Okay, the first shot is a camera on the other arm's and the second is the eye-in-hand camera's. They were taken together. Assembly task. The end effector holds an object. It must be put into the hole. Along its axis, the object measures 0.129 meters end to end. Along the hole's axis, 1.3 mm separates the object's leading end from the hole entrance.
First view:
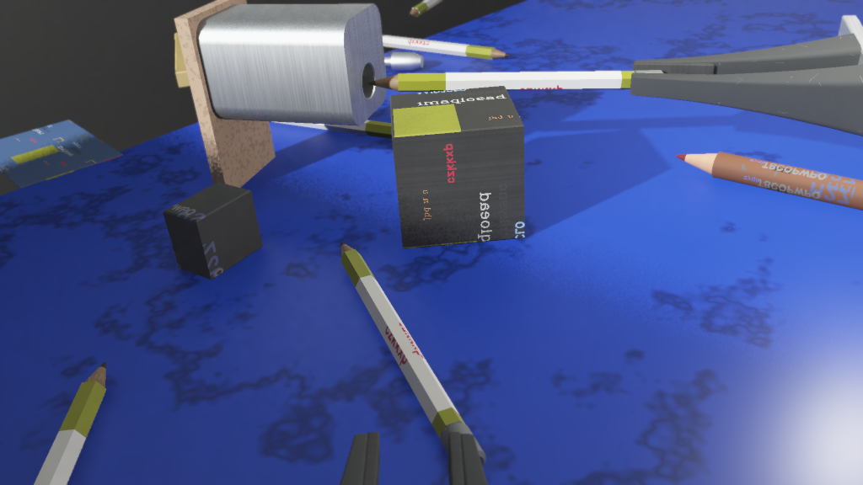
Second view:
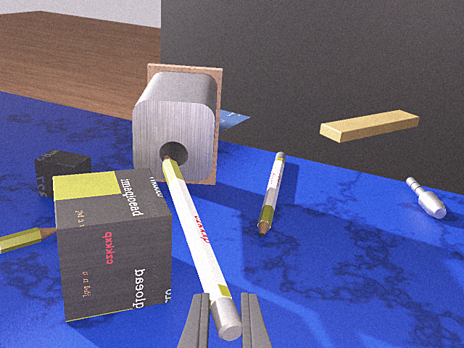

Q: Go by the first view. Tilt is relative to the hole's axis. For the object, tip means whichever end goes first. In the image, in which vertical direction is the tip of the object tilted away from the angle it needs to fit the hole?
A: Down
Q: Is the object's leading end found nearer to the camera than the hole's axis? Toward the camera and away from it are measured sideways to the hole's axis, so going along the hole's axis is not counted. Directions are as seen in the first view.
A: yes
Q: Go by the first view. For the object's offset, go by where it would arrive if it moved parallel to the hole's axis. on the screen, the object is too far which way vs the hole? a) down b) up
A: a
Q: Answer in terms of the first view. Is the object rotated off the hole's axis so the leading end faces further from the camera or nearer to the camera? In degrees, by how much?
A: 16° nearer
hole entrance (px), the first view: x=369, y=81
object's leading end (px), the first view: x=368, y=83
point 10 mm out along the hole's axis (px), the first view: x=390, y=81
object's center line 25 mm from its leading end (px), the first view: x=425, y=82
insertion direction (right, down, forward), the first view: [-0.96, -0.09, 0.27]
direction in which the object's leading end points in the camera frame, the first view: [-1.00, 0.01, 0.00]
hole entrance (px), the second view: x=173, y=155
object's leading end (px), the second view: x=165, y=154
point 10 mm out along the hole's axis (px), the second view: x=171, y=162
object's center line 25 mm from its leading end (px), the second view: x=173, y=176
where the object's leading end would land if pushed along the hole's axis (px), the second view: x=165, y=153
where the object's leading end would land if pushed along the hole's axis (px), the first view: x=365, y=83
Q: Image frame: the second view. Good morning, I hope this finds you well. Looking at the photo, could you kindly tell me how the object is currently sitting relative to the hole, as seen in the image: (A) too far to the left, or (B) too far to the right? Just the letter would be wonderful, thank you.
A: A
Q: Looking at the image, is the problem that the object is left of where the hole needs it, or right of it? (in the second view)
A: It's left of it.
